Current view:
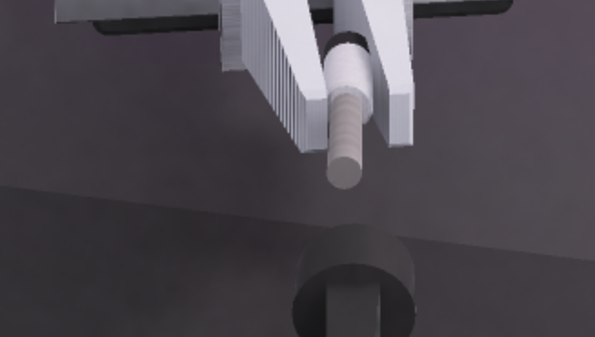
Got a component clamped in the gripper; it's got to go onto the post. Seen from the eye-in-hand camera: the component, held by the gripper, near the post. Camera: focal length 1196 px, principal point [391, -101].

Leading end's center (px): [355, 271]
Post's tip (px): [344, 172]
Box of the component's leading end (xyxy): [297, 222, 413, 319]
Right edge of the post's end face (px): [361, 173]
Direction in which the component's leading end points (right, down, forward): [0.00, -0.35, 0.94]

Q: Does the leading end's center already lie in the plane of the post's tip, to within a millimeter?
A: No
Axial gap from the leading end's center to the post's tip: 28.5 mm
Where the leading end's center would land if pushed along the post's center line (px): [356, 176]

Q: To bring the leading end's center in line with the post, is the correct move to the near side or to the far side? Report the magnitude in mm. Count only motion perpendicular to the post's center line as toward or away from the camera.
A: Near side, 0.6 mm

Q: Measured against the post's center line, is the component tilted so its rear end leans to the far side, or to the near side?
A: Far side

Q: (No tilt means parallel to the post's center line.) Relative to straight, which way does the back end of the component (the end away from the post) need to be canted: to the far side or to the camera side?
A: Camera side

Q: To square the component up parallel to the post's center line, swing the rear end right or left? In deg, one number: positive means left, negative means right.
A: -1
